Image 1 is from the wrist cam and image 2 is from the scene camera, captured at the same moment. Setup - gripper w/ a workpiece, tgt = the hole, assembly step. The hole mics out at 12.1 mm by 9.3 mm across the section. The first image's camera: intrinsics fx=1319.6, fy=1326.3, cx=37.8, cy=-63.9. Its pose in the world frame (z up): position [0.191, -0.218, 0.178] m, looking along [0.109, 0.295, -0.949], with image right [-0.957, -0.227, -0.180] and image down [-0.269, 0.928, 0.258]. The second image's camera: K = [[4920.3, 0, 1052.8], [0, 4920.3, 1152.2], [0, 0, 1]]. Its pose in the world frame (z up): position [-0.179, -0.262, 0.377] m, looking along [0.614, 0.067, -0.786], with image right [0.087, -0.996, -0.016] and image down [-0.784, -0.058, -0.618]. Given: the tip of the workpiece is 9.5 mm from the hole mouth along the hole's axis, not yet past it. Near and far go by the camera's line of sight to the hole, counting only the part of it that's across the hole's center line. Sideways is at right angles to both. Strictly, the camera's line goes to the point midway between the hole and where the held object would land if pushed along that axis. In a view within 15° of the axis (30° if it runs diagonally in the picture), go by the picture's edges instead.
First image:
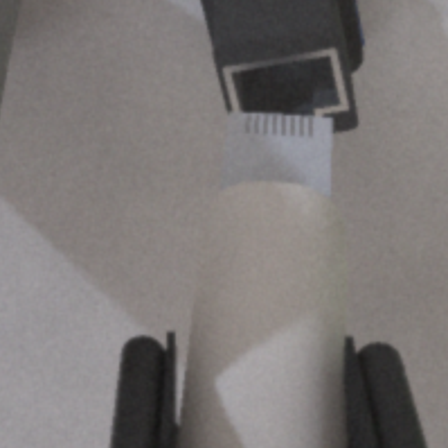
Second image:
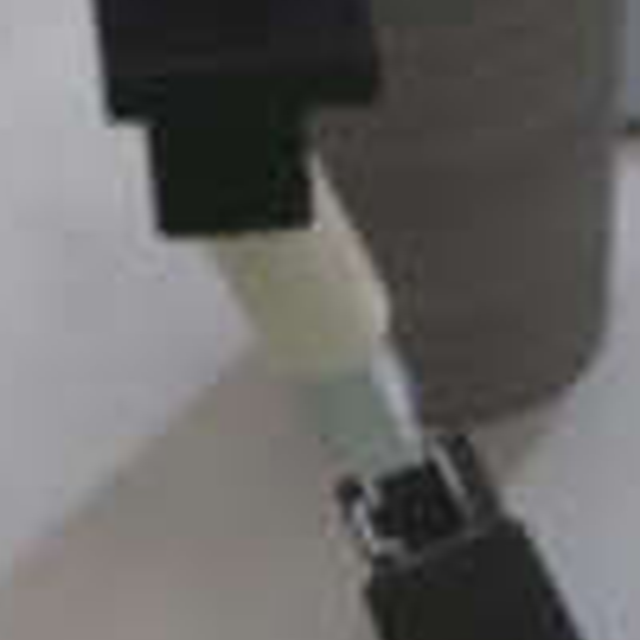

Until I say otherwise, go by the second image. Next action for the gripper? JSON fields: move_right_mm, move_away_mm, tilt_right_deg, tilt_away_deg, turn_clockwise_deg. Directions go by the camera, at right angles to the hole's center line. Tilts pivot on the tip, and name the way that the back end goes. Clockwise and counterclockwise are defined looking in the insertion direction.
{"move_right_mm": 0.4, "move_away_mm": -1.1, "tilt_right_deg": 4, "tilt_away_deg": -4, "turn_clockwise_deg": -12}
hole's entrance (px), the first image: [285, 88]
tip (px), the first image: [279, 136]
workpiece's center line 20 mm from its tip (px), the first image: [272, 257]
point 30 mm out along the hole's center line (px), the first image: [295, 245]
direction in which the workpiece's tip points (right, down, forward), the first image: [0.19, -0.49, 0.85]
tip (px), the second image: [387, 435]
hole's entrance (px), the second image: [421, 504]
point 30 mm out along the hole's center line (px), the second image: [331, 300]
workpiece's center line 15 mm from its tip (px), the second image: [329, 330]
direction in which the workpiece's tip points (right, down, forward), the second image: [0.27, 0.58, 0.77]
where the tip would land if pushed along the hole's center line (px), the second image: [414, 498]
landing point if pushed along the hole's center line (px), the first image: [277, 92]
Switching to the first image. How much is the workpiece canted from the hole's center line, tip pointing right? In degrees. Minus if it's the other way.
4
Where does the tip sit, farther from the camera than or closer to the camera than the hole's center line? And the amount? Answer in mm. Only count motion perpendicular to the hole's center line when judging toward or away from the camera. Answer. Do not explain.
0.5 mm farther
